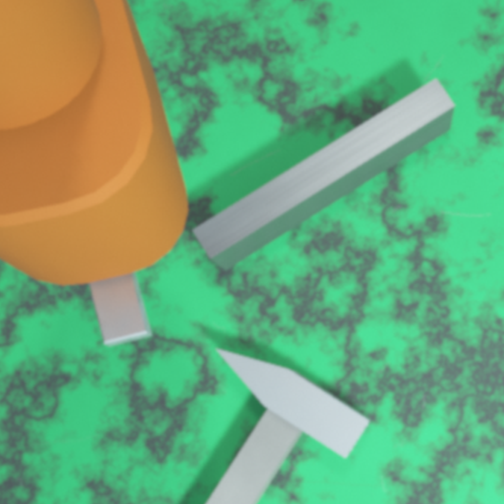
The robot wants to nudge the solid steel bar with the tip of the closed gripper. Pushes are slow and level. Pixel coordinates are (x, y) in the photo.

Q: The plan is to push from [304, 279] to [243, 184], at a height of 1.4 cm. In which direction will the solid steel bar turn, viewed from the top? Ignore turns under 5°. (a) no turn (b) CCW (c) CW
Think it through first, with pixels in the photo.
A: In the photo, it goes mostly up.
The center of mass is at [328, 177].
The push's line passes left of the center of mass.
Pushing up, left of the center of mass, turns it clockwise.
Answer: c
